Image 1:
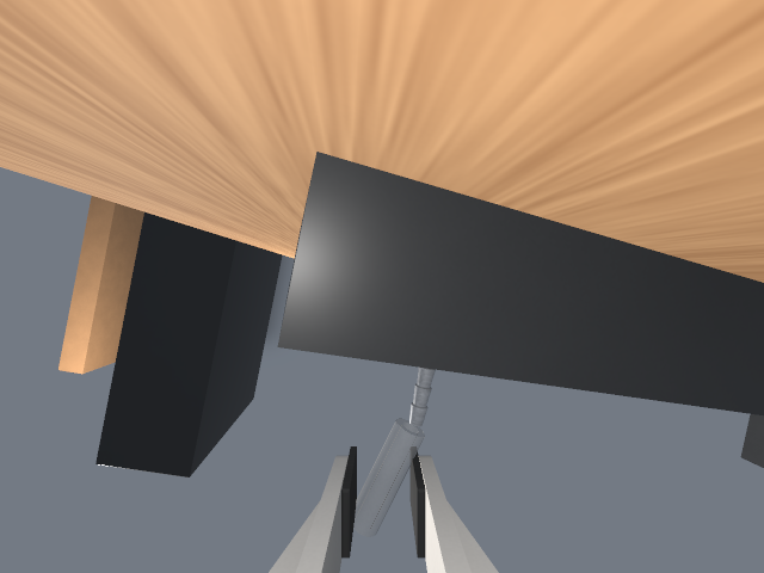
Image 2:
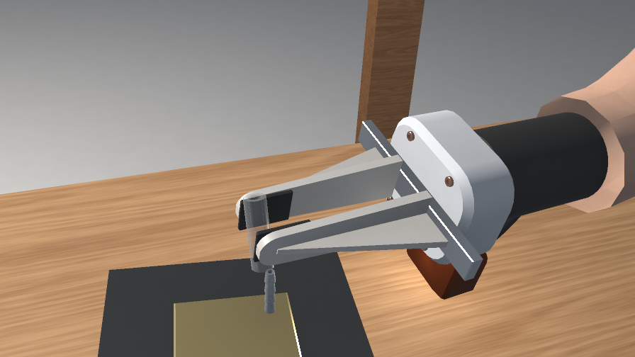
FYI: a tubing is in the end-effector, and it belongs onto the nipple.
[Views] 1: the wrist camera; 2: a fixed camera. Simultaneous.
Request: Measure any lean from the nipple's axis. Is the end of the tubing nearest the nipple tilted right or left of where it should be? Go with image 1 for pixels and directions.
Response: right

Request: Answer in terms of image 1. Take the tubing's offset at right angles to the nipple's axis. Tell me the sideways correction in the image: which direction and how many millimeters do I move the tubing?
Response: Right, 1.3 mm

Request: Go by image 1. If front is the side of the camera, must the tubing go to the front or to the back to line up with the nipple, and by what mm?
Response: To the front, 3.1 mm.

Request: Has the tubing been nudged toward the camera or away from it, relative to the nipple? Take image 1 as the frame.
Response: Away from it

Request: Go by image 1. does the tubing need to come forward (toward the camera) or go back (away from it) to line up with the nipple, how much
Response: forward, 3.1 mm
